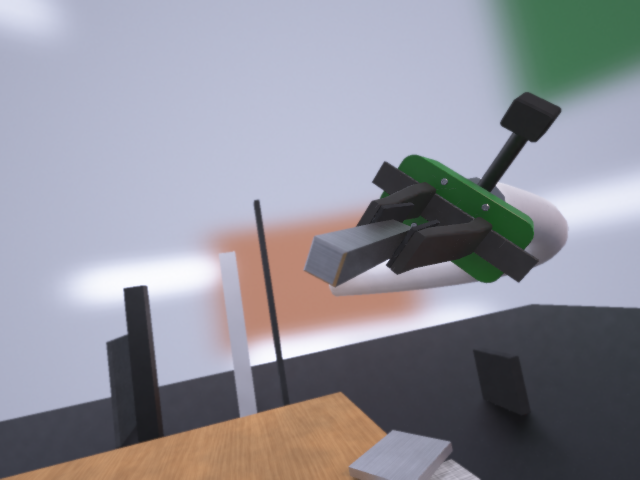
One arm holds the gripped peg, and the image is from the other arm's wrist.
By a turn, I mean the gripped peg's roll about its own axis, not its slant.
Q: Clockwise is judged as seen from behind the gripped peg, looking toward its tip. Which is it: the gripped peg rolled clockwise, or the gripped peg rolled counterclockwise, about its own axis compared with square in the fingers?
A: Clockwise
